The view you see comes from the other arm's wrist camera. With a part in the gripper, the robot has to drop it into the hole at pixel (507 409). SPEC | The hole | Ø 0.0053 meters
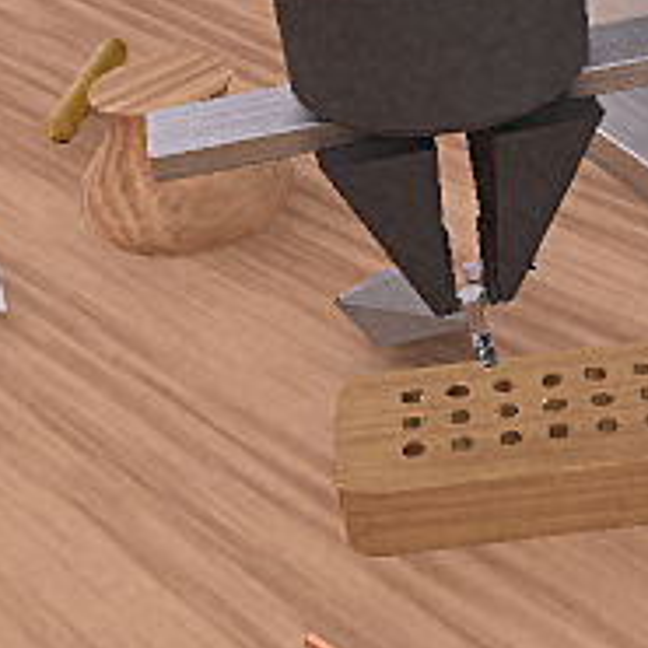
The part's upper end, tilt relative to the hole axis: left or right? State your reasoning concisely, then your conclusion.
Tip at [489, 364]
20 mm back along its center line: [469, 293]
If it were straight, that would be at [479, 290]
The difference has a component of 10.4 px left
At about 4.55 px/mm, that's 10.4 / 4.55 = 2.3 mm
Its upper end leans asin(2.3 / 20) = 7° that way, so its tip points right
=> left

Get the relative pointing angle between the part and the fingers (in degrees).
7°

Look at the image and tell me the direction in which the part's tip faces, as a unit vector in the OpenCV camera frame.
[0.20, 0.75, 0.63]

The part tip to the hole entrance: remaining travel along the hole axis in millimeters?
11.6 mm

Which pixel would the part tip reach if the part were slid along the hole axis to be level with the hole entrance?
[494, 404]

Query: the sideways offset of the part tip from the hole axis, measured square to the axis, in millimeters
3.7 mm
